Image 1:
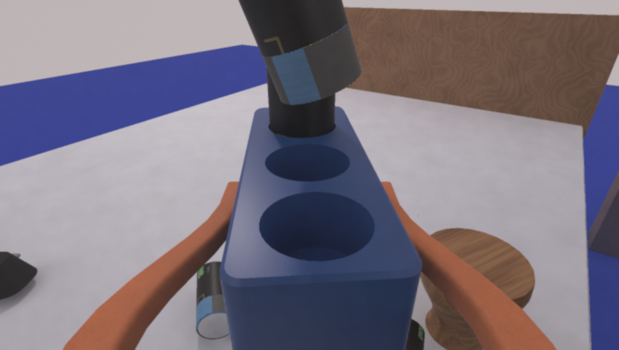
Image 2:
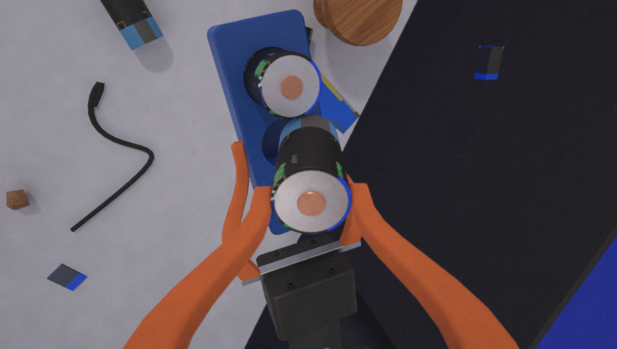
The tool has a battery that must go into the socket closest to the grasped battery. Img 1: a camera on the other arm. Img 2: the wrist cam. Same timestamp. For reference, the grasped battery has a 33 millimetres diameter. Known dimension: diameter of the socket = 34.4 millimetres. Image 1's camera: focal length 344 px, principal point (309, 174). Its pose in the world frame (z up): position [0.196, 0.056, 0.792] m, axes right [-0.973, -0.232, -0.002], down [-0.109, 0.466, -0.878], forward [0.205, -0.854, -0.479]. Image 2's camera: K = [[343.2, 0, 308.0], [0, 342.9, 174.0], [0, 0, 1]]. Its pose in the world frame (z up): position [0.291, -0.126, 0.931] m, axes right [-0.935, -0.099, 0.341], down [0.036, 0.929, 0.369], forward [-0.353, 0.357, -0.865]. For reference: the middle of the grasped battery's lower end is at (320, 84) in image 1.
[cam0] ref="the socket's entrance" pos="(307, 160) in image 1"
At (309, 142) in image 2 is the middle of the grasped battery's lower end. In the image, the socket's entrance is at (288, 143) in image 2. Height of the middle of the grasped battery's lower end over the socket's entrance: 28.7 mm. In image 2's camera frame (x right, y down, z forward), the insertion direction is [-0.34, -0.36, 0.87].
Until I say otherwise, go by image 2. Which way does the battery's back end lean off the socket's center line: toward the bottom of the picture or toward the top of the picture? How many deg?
6 deg down

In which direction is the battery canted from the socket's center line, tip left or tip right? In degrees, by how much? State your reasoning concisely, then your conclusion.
Tip at (309, 142)
50 mm back along its center line: (310, 188)
If it were straight, that would be at (348, 174)
The difference has a component of 35.3 px left
At about 2.15 px/mm, that's 35.3 / 2.15 = 16.4 mm
Its back end leans asin(16.4 / 50) = 19° that way, so its tip points right
Answer: 19 deg right

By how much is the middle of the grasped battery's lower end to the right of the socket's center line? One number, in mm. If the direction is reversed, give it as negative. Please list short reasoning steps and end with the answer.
Tip at (309, 142), socket at (288, 143)
Gap along the axis ≈ 28.7 mm
Pushed straight in, it lands at (293, 129)
Its miss has a component of 6.0 px right
Scale that way ≈ 1.51 px/mm
Offset = 6.0 / 1.51 = 4.0 mm
Answer: 4.0

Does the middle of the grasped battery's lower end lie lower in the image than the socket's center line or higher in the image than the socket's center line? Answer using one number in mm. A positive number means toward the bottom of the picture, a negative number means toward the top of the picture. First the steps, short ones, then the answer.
Tip at (309, 142), socket at (288, 143)
Gap along the axis ≈ 28.7 mm
Pushed straight in, it lands at (293, 129)
Its miss has a component of 13.5 px toward the top of the picture
Scale that way ≈ 1.52 px/mm
Offset = 13.5 / 1.52 = 8.9 mm
Answer: -8.9
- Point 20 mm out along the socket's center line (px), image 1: (307, 113)
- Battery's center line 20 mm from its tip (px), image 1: (302, 33)
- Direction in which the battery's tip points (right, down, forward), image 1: [0.34, 0.79, 0.50]
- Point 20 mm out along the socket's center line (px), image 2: (297, 153)
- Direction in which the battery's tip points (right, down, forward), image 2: [-0.01, -0.49, 0.87]
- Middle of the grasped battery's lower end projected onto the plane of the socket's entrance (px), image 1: (319, 152)
